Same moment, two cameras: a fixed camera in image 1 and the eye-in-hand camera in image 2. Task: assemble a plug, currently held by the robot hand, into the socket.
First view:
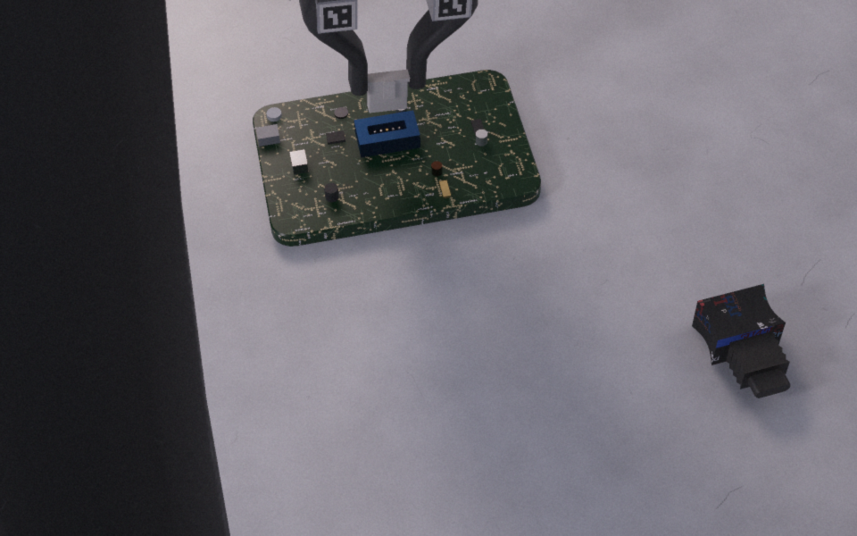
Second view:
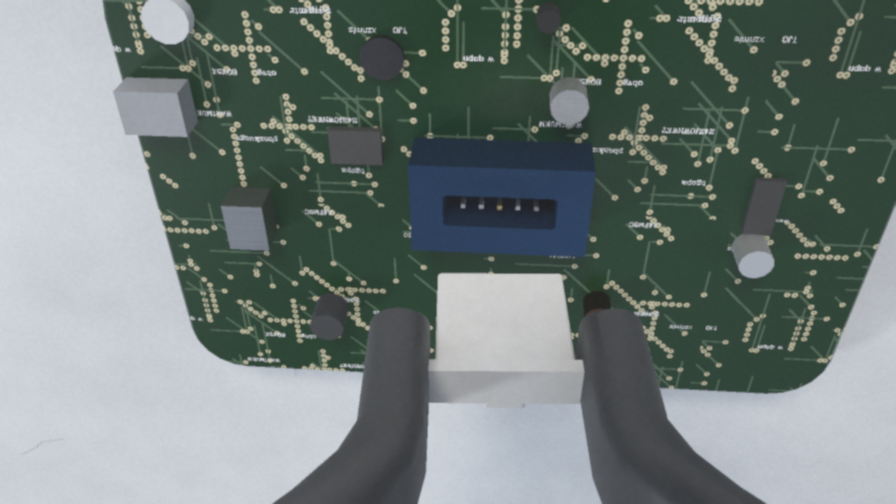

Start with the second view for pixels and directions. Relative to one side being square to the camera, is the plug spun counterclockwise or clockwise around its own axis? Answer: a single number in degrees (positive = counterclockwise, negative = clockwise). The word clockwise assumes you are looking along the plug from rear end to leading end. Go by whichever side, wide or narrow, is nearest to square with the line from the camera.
-5
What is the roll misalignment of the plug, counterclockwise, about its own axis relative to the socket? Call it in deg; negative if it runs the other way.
0
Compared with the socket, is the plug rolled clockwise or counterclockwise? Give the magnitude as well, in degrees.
0 degrees
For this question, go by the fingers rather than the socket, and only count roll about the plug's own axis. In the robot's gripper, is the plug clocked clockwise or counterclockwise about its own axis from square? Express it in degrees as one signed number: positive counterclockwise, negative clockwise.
0
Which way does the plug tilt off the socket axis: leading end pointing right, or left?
left
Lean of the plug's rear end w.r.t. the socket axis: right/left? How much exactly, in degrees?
right, 4 degrees
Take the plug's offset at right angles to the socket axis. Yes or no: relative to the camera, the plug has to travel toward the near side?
Yes
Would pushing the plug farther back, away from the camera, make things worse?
Yes
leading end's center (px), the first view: x=387, y=107
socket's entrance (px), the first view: x=386, y=127
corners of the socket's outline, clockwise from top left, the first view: x=366, y=126, x=404, y=119, x=406, y=128, x=368, y=135
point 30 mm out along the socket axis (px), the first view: x=383, y=82
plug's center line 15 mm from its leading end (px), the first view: x=387, y=83
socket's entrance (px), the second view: x=499, y=212
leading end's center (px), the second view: x=499, y=286
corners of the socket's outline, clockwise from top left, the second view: x=442, y=195, x=558, y=199, x=555, y=229, x=442, y=225
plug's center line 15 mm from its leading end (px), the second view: x=503, y=359
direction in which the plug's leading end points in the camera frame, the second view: [0.01, -0.61, 0.79]
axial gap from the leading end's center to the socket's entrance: 16.0 mm
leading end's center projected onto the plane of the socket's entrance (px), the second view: x=501, y=224
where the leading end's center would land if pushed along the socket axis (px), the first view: x=388, y=130
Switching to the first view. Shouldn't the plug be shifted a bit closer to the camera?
No
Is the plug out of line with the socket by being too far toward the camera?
Yes
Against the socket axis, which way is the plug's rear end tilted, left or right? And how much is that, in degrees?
right, 4 degrees
